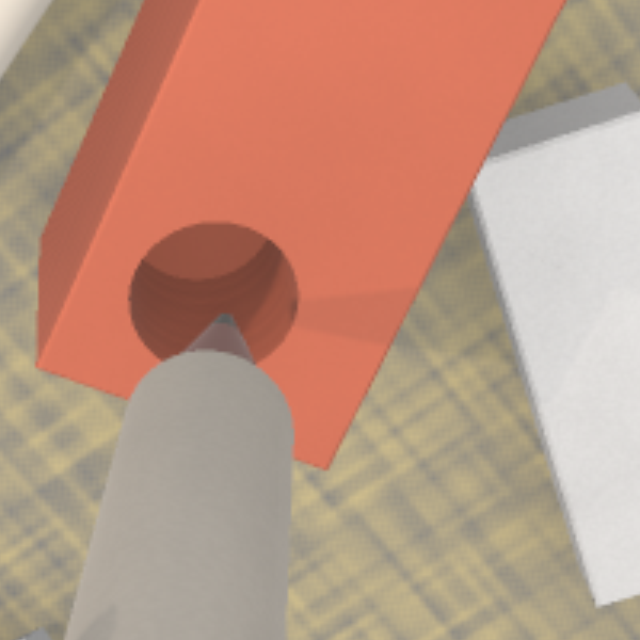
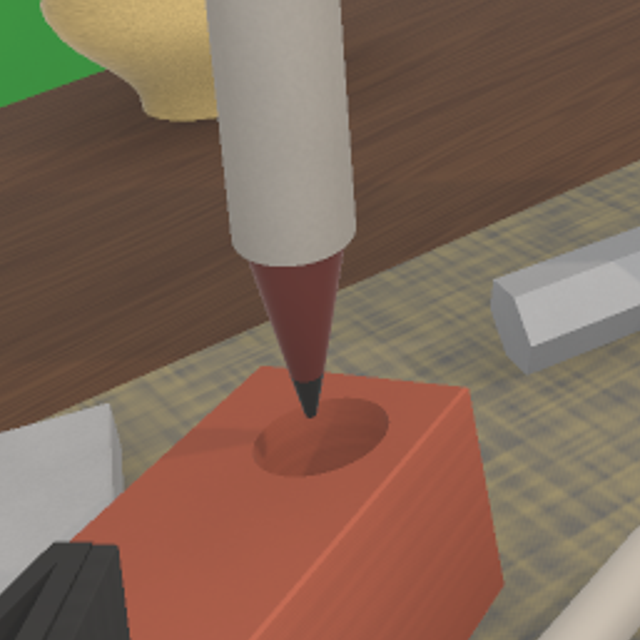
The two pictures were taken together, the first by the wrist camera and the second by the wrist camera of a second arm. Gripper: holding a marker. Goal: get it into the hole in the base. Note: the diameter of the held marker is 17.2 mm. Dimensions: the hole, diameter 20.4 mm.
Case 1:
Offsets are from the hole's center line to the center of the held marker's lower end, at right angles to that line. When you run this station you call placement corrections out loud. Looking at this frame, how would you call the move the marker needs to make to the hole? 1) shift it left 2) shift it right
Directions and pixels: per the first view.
1
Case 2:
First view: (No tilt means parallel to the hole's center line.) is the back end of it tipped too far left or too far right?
left
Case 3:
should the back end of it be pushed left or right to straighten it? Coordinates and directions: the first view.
right
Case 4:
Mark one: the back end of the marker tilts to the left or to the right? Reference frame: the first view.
left
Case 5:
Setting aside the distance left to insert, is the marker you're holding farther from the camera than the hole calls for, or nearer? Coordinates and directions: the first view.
Farther
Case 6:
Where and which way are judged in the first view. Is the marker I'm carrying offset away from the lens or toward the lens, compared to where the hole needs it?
It's offset away from the lens.
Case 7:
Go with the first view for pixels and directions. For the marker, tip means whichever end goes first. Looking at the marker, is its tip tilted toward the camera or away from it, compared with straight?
away
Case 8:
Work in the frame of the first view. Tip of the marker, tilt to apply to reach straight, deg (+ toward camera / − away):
9°
